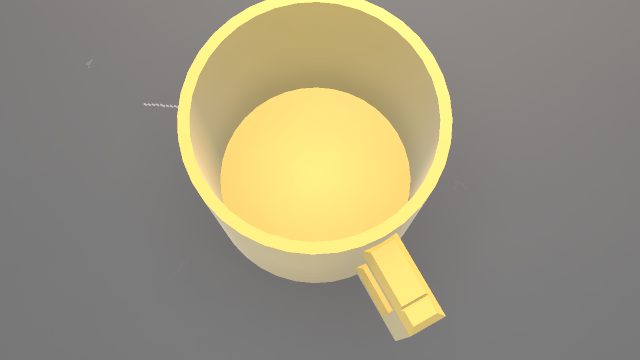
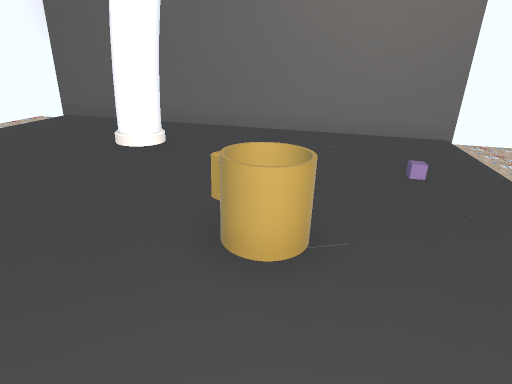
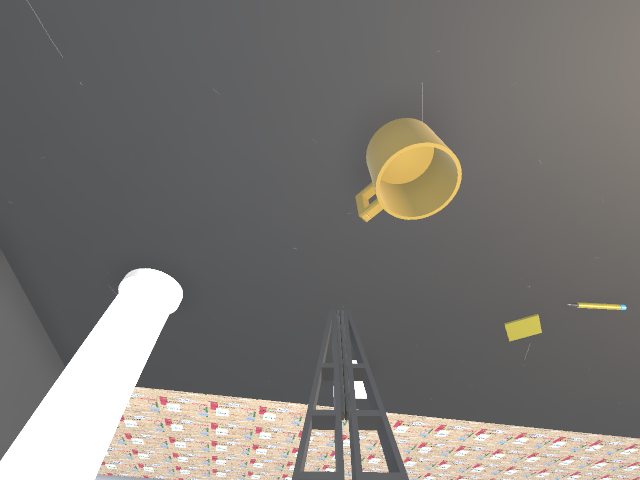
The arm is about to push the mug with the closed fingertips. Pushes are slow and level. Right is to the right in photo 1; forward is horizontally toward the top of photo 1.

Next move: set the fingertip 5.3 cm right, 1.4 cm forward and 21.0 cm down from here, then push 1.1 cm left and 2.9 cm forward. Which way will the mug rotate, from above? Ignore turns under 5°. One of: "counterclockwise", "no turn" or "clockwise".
clockwise
